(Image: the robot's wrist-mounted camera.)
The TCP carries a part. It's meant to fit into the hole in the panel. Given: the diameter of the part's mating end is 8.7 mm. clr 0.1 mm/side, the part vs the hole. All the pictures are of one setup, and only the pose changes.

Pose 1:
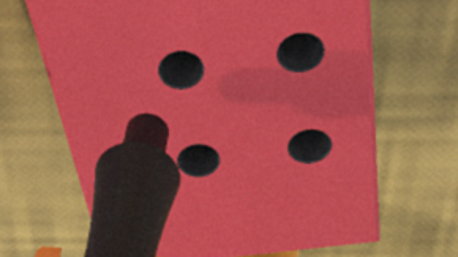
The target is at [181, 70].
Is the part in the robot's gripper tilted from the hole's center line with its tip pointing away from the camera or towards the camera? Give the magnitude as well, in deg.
1 deg away
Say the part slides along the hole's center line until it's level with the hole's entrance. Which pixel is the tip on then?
[150, 86]
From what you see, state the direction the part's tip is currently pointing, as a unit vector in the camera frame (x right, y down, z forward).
[0.18, -0.67, 0.72]

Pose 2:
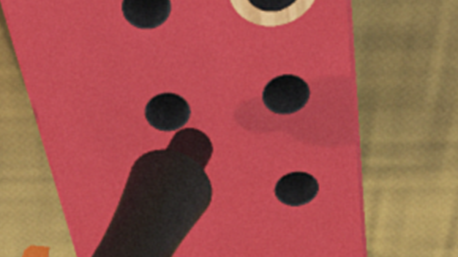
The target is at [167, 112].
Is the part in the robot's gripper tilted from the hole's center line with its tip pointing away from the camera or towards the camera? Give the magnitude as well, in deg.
2 deg away
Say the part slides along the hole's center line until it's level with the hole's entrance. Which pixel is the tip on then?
[192, 115]
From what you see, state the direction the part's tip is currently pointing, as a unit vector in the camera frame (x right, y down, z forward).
[0.36, -0.58, 0.73]

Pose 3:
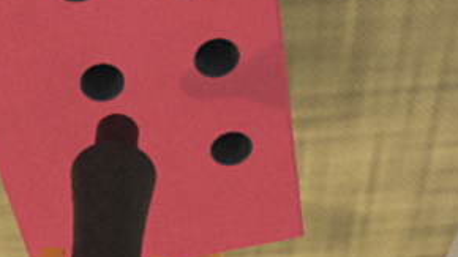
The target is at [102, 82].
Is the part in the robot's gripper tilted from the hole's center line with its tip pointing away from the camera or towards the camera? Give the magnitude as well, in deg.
1 deg away
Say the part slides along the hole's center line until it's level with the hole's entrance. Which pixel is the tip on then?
[112, 88]
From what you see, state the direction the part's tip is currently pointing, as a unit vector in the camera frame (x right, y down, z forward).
[0.08, -0.66, 0.75]

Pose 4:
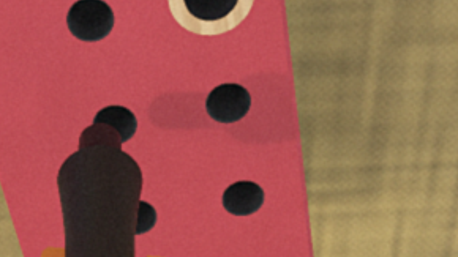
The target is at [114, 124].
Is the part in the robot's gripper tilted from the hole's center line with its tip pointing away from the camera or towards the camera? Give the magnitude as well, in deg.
2 deg towards
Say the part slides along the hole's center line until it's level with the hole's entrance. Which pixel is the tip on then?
[99, 114]
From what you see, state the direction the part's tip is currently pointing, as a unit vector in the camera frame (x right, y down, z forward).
[0.01, -0.60, 0.80]

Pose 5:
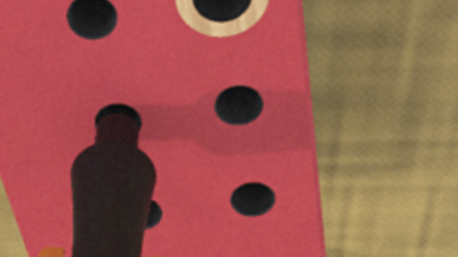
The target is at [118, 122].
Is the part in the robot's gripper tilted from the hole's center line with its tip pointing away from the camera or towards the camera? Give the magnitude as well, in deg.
0 deg
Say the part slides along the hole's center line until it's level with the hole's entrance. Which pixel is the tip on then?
[118, 122]
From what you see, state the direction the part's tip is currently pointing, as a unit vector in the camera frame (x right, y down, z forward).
[0.08, -0.66, 0.75]

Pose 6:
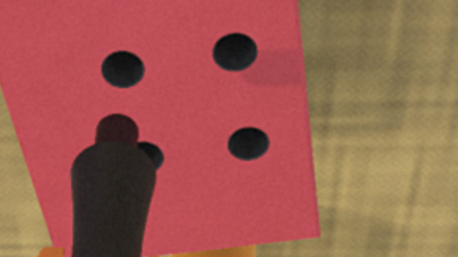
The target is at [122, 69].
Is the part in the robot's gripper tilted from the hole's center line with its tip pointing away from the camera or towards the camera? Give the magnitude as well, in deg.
0 deg
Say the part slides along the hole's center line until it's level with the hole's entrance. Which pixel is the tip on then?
[122, 69]
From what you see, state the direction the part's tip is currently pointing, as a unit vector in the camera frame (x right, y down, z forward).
[0.08, -0.66, 0.75]

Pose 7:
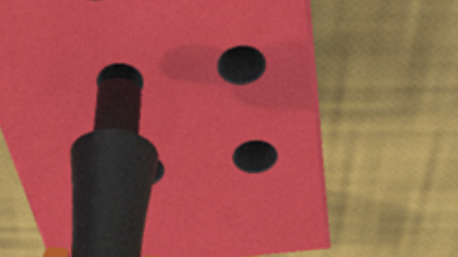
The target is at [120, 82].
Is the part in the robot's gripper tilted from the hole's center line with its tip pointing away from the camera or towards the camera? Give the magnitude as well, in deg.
13 deg towards
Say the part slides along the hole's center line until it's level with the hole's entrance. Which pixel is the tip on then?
[122, 62]
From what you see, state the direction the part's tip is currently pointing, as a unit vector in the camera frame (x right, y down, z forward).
[0.08, -0.86, 0.51]

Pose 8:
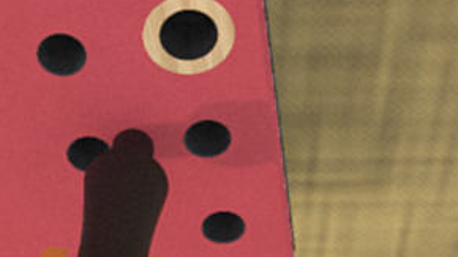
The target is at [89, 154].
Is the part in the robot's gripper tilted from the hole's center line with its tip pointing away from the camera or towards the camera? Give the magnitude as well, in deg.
7 deg away
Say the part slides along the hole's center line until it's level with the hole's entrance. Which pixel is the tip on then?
[133, 143]
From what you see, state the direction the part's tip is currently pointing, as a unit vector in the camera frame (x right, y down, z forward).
[0.13, -0.57, 0.81]
